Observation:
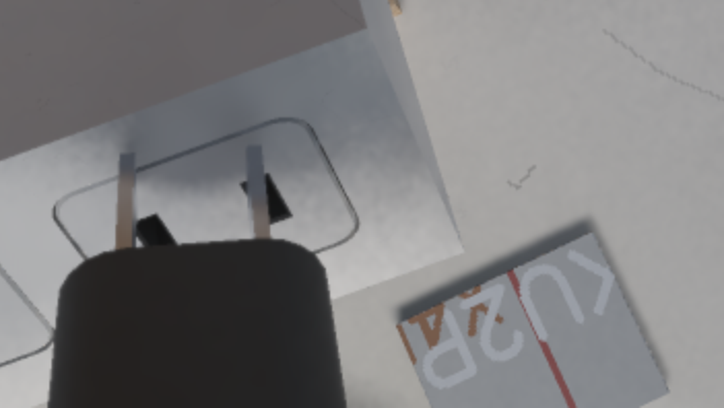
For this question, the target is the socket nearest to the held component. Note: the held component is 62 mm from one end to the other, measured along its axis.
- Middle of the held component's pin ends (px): [191, 171]
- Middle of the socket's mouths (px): [211, 220]
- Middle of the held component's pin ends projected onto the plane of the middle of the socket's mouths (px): [190, 156]
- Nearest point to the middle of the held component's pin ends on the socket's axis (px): [213, 234]
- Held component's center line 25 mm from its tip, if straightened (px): [214, 393]

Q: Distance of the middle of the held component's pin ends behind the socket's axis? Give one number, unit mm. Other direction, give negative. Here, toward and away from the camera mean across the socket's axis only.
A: -10.5

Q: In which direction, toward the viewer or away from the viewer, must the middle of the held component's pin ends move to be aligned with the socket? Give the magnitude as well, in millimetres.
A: Away, 10.5 mm

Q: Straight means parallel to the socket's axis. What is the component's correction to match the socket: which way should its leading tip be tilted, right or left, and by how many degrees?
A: Left, 3 degrees

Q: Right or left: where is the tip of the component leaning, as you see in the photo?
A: right

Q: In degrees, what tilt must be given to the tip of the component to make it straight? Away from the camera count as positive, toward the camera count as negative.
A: -8°

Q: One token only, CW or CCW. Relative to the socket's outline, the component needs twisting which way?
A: CCW

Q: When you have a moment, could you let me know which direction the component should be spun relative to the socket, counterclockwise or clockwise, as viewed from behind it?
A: Counterclockwise
